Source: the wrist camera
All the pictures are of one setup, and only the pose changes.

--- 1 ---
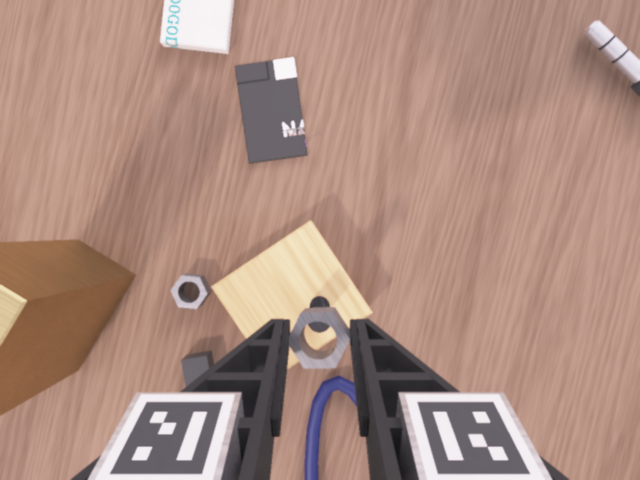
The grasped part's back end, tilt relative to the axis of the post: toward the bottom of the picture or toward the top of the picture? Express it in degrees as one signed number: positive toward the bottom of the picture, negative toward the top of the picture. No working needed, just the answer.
-1

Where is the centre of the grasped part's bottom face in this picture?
(321,333)

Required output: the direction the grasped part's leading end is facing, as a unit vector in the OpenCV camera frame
[0.14, -0.01, 0.99]

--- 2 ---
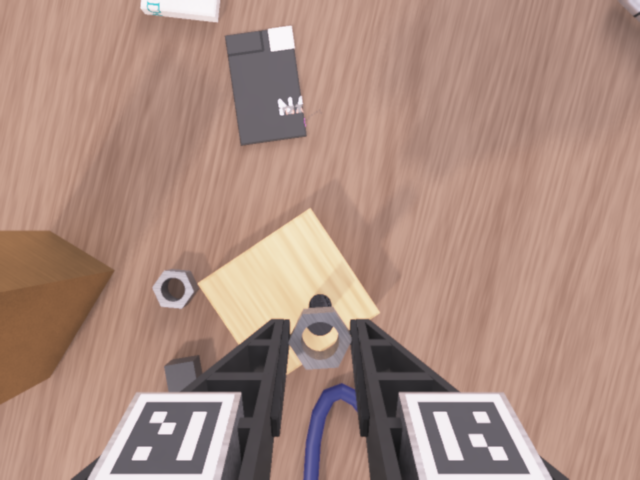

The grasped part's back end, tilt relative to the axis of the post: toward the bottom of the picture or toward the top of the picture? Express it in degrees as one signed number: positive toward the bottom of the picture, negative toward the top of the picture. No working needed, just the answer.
0

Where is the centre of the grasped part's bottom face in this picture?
(320,333)

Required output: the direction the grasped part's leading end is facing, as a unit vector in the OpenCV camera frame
[-0.01, -0.03, 1.00]
